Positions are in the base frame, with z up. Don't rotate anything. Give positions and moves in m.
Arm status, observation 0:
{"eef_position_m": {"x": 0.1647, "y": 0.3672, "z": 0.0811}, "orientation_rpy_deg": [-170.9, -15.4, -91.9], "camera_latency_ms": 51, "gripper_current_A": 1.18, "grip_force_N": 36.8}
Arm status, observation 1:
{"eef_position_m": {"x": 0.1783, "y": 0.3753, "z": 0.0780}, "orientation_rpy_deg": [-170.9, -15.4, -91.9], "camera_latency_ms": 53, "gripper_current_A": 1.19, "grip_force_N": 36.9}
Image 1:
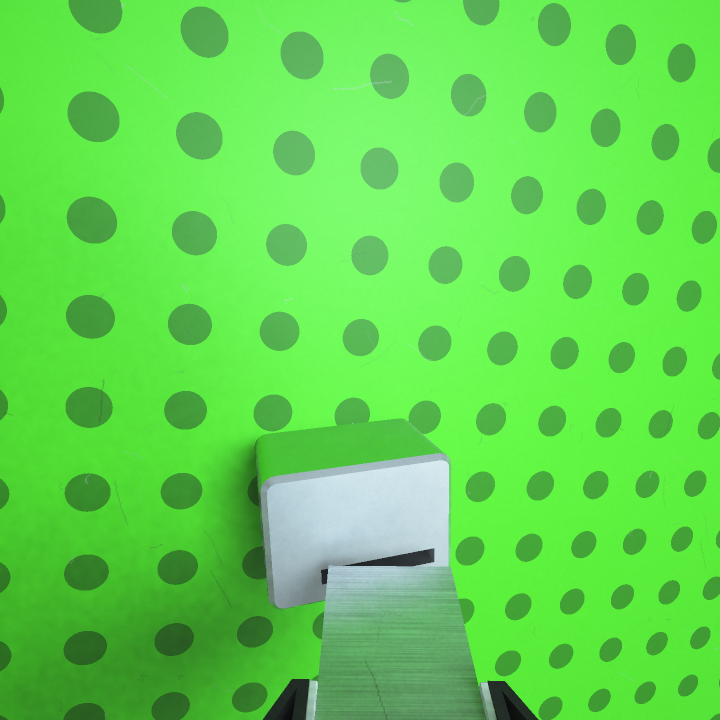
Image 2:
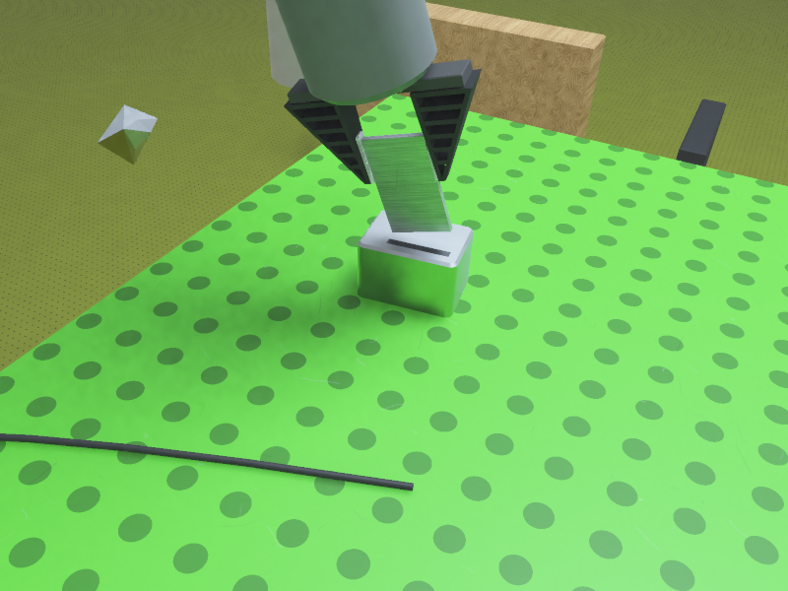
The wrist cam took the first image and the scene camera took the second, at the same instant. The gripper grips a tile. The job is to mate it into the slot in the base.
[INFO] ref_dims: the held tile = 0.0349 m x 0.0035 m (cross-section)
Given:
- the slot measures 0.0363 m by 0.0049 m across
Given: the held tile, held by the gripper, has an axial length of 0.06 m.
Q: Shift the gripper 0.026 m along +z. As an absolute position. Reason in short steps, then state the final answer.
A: Now at {"x": 0.1783, "y": 0.3753, "z": 0.0780}
Move by {"x": 0.0000, "y": 0.0000, "z": 0.0260}
x: 0.1783 + 0.0000 = 0.1783
y: 0.3753 + 0.0000 = 0.3753
z: 0.0780 + 0.0260 = 0.1040
=> {"x": 0.1783, "y": 0.3753, "z": 0.1040}
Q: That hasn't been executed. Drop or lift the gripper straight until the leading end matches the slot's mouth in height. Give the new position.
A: {"x": 0.1783, "y": 0.3753, "z": 0.0692}
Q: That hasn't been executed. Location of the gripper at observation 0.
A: {"x": 0.1647, "y": 0.3672, "z": 0.0811}
